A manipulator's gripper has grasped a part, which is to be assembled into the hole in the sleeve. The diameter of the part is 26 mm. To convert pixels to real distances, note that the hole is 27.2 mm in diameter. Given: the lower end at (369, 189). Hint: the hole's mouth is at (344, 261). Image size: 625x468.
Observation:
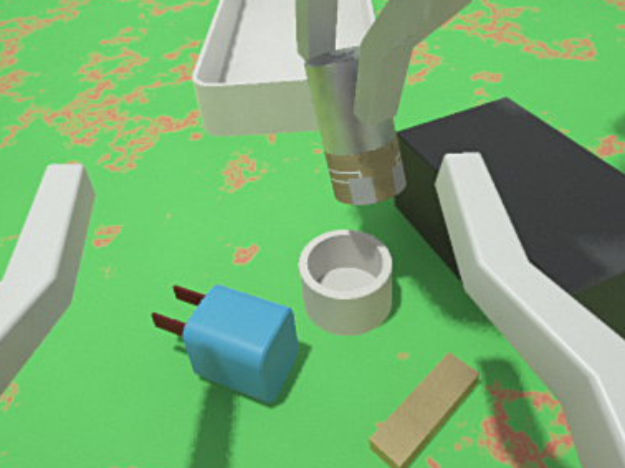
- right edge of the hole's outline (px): (383, 260)
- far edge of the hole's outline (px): (344, 234)
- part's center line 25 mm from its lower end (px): (356, 124)
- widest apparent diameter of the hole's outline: 76 px
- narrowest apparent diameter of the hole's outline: 56 px
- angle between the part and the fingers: 31°
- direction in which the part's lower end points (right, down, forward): [0.24, 0.93, 0.28]
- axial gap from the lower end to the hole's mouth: 20 mm
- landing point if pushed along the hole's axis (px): (370, 229)
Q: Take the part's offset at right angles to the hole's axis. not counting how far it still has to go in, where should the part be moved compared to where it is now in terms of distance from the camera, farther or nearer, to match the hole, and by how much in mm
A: nearer, 16 mm
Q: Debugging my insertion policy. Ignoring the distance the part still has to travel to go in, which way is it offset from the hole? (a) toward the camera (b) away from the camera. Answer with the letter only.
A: b
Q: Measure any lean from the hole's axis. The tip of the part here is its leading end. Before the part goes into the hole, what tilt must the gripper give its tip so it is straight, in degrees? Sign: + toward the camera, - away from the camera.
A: -17°
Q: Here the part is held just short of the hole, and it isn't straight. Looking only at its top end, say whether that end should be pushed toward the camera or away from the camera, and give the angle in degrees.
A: Toward the camera, 17°
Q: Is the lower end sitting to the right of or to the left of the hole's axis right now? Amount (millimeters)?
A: 10 mm right
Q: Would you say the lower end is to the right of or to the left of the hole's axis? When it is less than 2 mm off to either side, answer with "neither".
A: right
